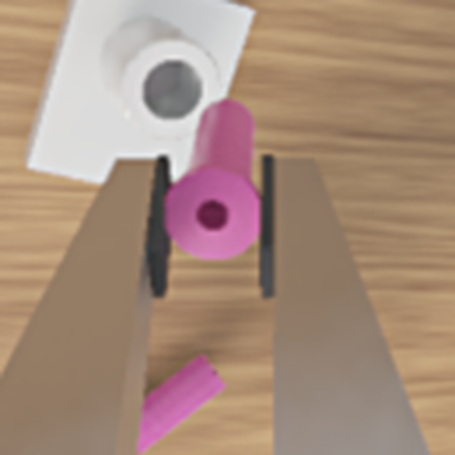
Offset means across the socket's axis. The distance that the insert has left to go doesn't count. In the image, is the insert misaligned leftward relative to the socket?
No

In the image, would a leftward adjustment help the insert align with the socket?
Yes

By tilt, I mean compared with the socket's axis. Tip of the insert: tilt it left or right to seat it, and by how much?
Left by 21°

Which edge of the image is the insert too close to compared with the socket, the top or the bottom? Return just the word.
bottom

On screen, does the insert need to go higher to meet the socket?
Yes

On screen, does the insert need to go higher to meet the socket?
Yes
